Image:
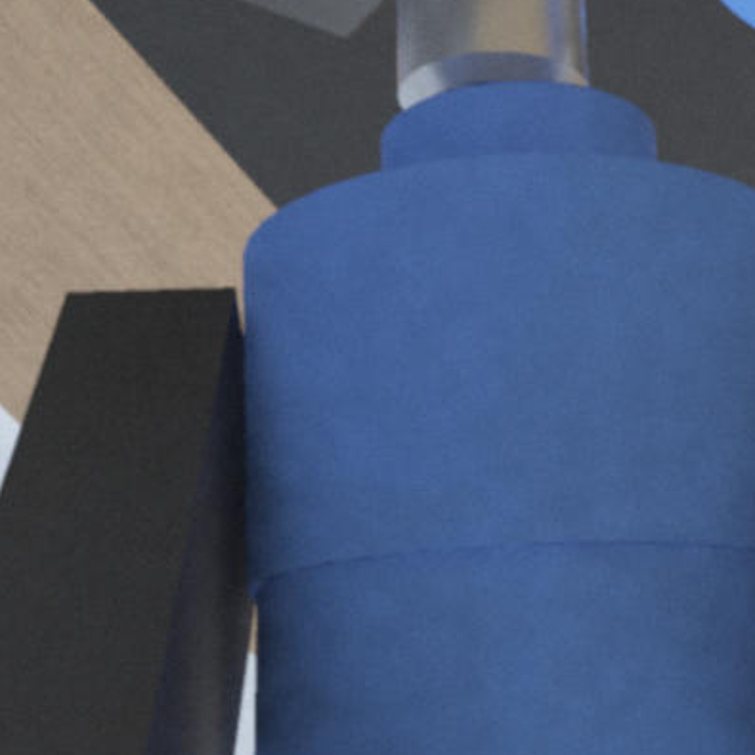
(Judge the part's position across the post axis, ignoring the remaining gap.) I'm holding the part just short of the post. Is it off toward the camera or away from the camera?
It's off toward the camera.
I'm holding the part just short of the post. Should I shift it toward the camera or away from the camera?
I should shift it away from the camera.
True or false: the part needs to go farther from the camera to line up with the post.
True
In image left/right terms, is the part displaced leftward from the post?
No
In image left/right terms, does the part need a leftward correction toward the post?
Yes
